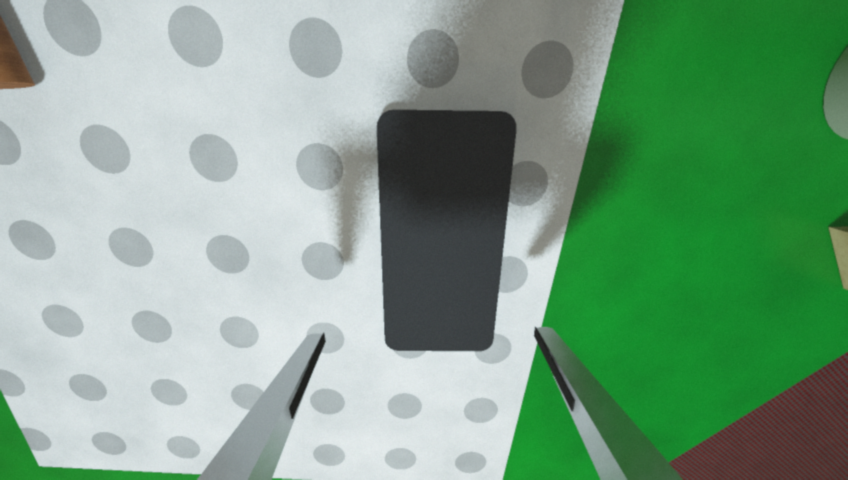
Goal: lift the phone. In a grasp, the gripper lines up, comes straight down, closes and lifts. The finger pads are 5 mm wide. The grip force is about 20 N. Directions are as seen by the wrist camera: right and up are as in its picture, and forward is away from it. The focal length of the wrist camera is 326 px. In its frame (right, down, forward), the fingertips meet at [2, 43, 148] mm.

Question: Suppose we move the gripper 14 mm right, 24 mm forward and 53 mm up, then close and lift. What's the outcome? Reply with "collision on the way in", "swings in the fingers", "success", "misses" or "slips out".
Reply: success
